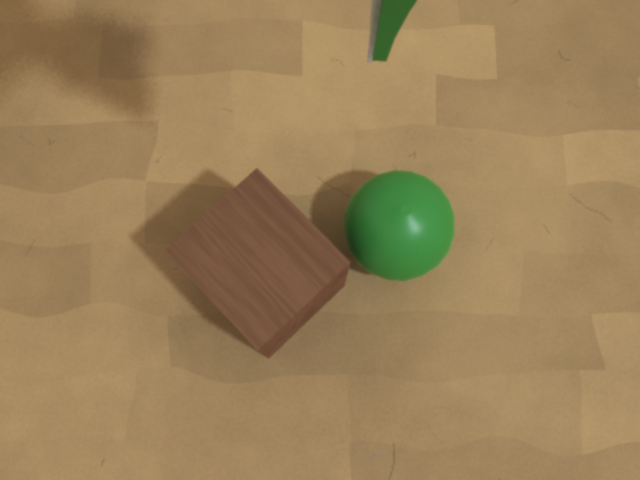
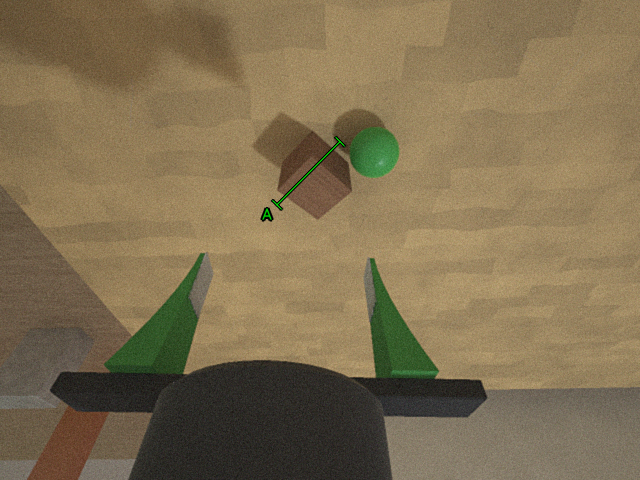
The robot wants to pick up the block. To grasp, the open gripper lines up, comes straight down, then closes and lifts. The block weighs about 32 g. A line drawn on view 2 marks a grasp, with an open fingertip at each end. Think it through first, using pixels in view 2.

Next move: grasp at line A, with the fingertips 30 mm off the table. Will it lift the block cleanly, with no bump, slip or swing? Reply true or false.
Open fingertips: (276, 204) and (340, 141)
Way in: clear.
The fingers overlap it by 10 mm from their tips.
Width at the pads: 35 mm
Once gripped, the pads press on it head-on.
Weight: about 32 g
Center of mass: (315, 175), 9 mm horizontally from the middle of where it's gripped
The pads can hold that.
Answer: true
